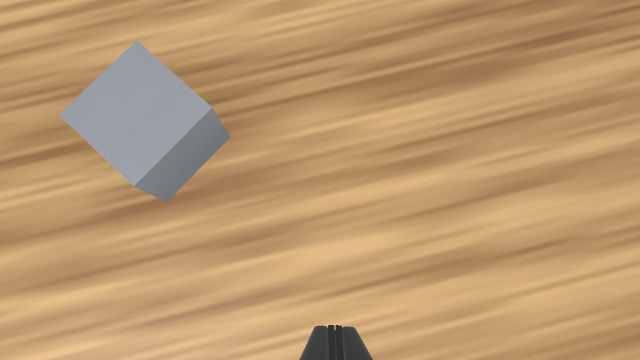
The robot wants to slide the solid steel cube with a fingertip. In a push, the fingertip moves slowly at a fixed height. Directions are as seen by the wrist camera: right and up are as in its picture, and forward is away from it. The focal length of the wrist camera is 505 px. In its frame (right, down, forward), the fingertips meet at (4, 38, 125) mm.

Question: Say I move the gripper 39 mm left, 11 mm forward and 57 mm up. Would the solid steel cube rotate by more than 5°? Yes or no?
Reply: Yes

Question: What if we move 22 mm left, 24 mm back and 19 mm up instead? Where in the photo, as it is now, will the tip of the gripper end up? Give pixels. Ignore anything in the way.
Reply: (226, 271)

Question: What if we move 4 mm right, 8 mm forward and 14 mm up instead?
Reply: (348, 269)

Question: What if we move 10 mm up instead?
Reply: (334, 290)
